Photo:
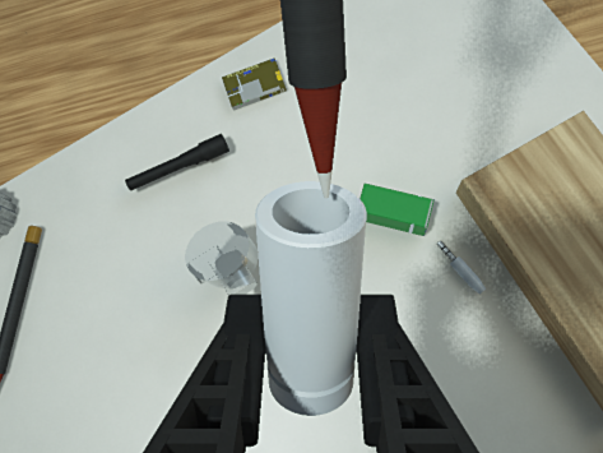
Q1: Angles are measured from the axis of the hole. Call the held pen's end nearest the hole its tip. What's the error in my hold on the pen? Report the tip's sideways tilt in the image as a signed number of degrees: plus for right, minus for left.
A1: 5°
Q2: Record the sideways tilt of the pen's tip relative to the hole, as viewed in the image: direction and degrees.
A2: Right, 5°
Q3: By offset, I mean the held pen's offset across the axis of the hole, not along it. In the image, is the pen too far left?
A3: No
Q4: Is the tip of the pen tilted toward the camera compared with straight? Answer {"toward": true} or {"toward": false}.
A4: {"toward": true}
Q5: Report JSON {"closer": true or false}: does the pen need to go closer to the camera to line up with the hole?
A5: {"closer": true}
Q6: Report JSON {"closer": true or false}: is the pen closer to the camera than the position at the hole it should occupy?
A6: {"closer": false}
